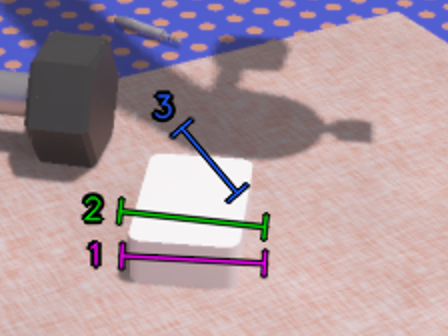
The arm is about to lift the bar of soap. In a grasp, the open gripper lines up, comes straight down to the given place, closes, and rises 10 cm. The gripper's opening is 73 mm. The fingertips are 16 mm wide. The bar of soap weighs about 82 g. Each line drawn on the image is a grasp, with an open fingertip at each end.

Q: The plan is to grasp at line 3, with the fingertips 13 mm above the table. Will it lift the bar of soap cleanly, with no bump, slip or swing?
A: No
